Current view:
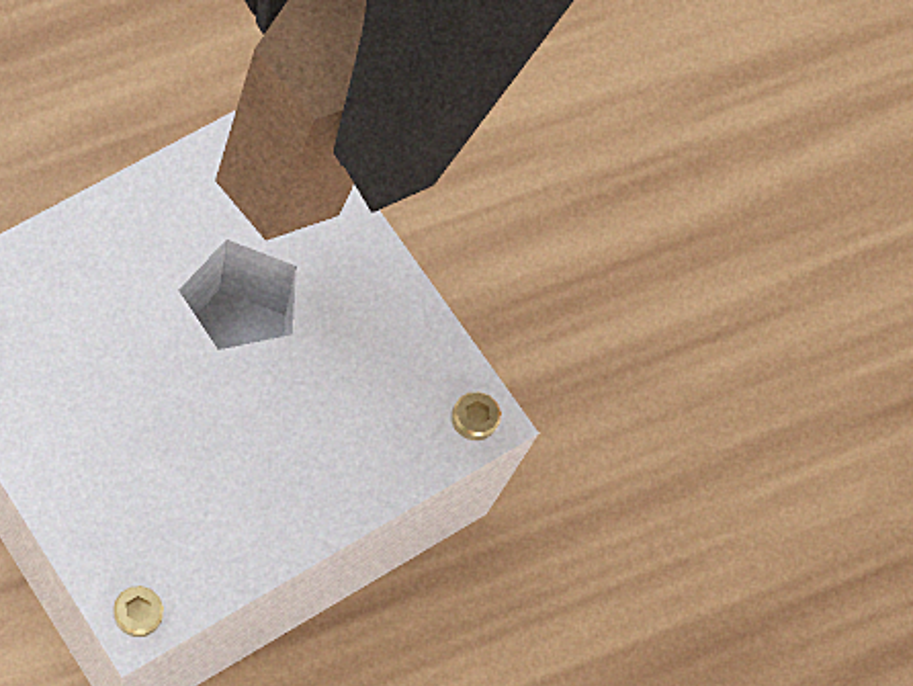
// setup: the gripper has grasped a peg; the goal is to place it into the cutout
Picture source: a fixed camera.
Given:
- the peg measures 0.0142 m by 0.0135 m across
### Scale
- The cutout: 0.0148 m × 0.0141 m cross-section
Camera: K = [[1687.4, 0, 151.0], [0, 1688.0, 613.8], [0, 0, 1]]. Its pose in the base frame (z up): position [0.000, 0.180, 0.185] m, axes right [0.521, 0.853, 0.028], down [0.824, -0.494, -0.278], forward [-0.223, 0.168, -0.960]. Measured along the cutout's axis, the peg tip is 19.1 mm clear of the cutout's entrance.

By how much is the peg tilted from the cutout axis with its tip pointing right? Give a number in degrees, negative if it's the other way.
-4.7
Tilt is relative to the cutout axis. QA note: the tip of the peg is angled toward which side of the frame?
Left
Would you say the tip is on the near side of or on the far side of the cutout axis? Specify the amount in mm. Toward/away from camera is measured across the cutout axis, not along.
Far side, 5.0 mm
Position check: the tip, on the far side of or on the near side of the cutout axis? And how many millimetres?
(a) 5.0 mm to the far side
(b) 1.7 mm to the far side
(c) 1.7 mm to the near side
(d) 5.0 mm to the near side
a
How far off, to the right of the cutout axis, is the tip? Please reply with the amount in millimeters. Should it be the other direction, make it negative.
+2.0
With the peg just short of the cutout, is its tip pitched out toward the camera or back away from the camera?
Back away from the camera
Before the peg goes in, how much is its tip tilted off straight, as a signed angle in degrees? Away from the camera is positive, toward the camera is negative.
+5.6°
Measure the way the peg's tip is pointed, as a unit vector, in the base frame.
[-0.13, 0.00, -0.99]
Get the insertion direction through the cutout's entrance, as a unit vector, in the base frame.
[0.00, 0.00, -1.00]
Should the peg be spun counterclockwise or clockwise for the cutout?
Clockwise
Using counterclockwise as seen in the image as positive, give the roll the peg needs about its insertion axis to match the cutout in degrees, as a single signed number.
-8.4
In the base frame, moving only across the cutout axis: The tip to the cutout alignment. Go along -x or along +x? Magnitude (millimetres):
+x, 2.4 mm
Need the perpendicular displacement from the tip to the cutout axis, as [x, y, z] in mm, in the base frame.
[2.4, -4.9, 0.0]
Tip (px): (281, 179)
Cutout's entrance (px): (242, 295)
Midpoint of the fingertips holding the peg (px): (324, 83)
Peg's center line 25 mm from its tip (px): (324, 69)
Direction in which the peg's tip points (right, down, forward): [-0.09, 0.17, 0.98]
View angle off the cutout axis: 27.2 deg
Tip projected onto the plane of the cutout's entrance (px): (265, 262)
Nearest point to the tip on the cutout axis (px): (256, 216)
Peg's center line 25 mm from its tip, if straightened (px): (308, 43)
